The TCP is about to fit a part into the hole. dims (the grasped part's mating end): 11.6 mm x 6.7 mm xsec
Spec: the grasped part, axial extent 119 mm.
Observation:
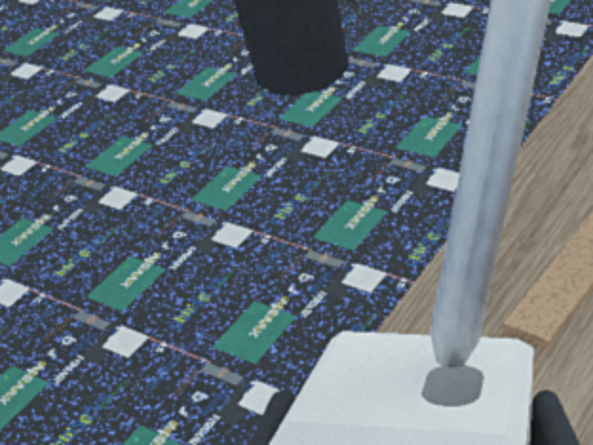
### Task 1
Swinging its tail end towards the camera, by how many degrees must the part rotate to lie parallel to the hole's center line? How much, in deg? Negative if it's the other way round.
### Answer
+4
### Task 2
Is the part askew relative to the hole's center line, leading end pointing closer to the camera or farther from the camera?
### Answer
Closer
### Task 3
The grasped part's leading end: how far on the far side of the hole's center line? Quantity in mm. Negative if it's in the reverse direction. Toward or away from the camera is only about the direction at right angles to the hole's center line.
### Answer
+4.2
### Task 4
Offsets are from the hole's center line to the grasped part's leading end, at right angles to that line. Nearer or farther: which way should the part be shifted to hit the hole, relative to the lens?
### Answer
Nearer
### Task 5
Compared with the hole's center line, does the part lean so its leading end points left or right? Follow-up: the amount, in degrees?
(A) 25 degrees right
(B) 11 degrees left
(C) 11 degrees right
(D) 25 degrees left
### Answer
B
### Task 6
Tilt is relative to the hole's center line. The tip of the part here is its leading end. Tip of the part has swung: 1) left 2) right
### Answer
1
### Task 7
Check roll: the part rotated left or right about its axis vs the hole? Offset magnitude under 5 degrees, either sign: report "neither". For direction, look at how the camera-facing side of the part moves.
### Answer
neither
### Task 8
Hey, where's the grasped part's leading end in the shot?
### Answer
(450, 358)
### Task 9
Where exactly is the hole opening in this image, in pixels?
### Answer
(453, 384)
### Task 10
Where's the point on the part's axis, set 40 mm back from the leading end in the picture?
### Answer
(511, 49)
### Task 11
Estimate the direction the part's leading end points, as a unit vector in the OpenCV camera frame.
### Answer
[-0.17, 0.92, 0.36]
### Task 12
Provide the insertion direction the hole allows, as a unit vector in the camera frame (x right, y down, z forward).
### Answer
[0.02, 0.90, 0.43]
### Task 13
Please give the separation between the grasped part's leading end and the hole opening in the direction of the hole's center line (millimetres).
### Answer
1.9 mm
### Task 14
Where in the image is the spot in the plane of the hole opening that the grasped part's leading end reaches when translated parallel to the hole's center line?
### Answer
(451, 370)
